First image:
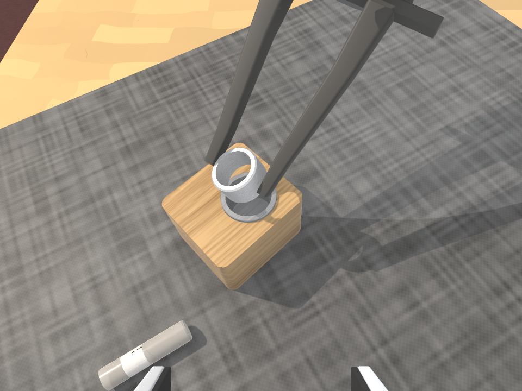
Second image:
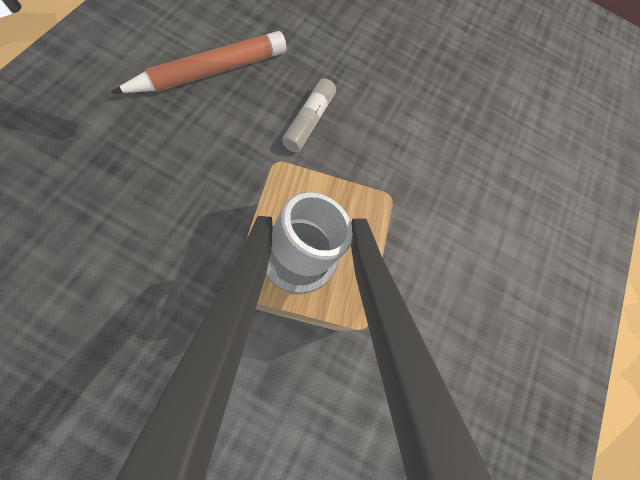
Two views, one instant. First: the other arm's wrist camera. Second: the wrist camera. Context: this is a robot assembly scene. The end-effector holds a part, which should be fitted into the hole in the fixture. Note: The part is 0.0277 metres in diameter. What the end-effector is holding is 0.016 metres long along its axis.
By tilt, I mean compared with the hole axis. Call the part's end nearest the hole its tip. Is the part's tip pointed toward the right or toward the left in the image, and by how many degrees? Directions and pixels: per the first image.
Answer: Toward the right, 19.2°
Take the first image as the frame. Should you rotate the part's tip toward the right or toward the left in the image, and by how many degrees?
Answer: Toward the left, 19.2°
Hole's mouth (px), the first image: (248, 195)
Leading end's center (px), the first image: (245, 181)
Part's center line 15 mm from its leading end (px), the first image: (233, 168)
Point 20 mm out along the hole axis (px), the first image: (244, 178)
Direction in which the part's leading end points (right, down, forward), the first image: [0.39, 0.42, 0.82]
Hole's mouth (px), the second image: (300, 253)
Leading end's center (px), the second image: (304, 243)
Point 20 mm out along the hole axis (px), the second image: (304, 240)
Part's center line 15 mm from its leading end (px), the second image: (318, 223)
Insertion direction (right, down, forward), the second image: [-0.15, 0.28, 0.95]
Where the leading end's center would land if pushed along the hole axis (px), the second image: (300, 253)
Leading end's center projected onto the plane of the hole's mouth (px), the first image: (248, 195)
